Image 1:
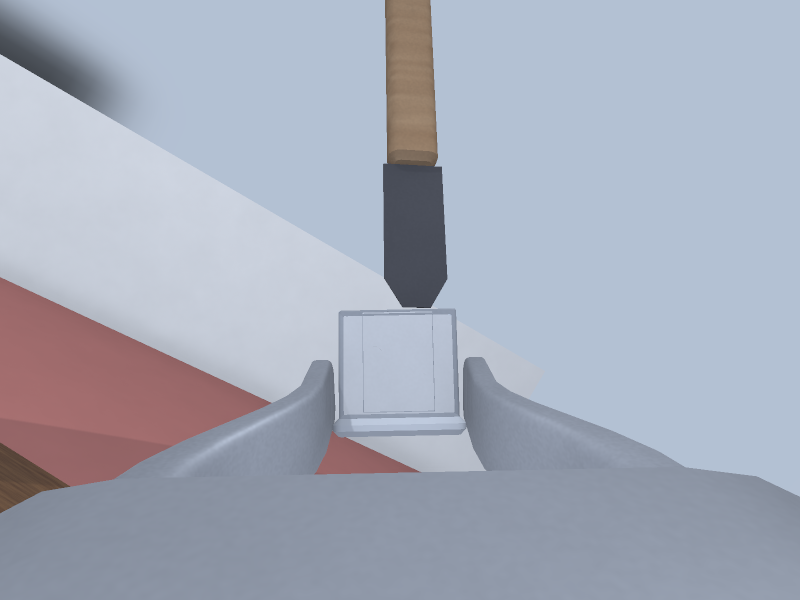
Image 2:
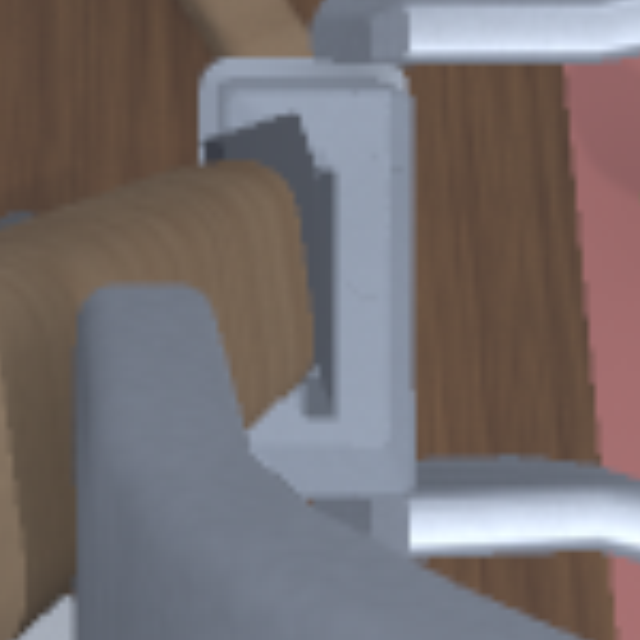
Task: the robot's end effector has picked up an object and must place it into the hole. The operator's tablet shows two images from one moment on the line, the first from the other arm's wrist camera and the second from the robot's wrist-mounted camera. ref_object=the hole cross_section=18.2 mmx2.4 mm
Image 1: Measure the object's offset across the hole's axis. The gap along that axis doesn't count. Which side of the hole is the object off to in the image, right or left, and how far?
Right, 5 mm

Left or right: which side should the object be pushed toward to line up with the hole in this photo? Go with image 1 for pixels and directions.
left

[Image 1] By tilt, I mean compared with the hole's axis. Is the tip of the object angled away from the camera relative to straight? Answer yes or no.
no

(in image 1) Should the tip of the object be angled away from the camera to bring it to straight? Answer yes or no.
yes
